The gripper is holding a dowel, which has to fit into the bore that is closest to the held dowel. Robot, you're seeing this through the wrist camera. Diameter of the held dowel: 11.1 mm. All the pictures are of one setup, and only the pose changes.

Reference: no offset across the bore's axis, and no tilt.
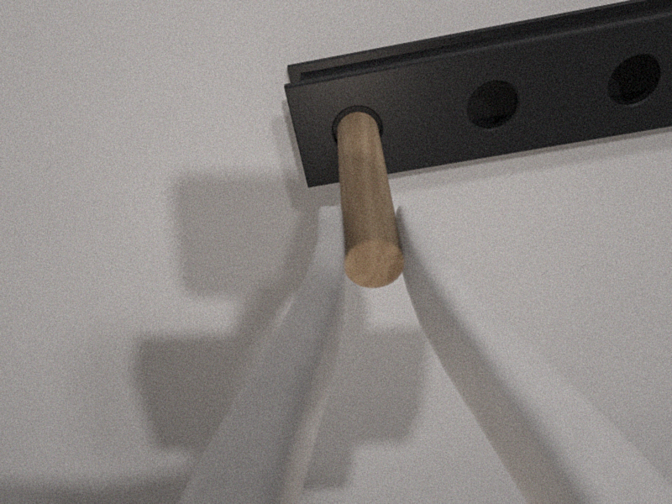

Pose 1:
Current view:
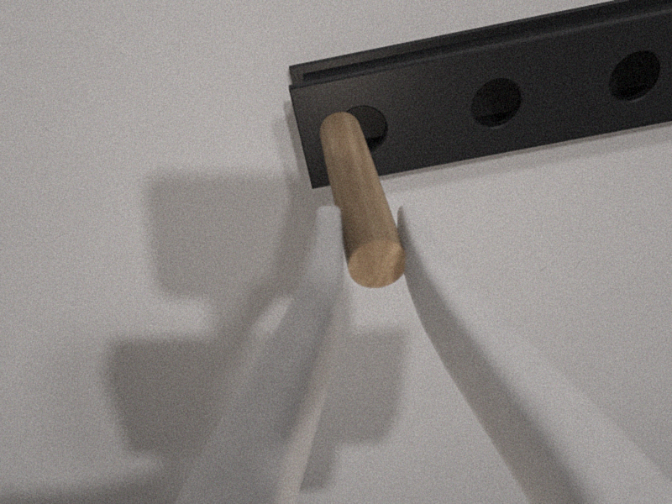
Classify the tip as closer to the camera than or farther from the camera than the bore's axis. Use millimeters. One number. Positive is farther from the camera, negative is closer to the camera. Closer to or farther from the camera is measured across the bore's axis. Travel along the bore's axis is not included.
-1.2

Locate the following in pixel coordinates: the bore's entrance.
(362, 130)

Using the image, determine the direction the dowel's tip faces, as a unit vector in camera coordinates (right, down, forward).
[-0.11, -0.58, 0.80]
